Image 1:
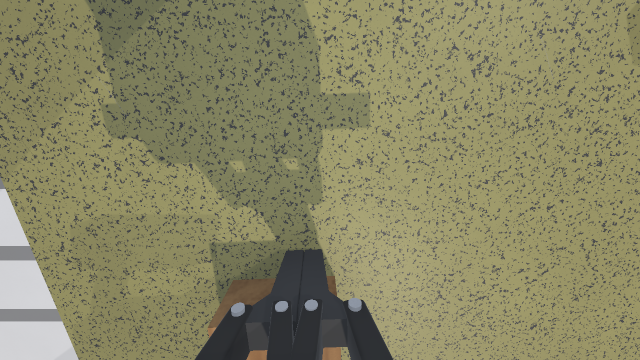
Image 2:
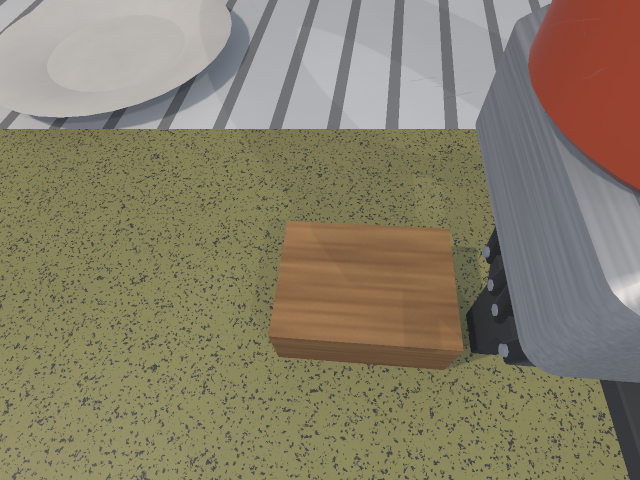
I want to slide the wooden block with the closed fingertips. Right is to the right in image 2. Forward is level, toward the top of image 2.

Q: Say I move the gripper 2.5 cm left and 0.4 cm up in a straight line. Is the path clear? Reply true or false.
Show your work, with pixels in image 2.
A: Path of the gripper's tip: [481, 333] to [429, 331]
Height above the table: 0.8 cm to 1.3 cm
After 1.1 cm, a finger hits the wooden block at [445, 333].
Answer: false
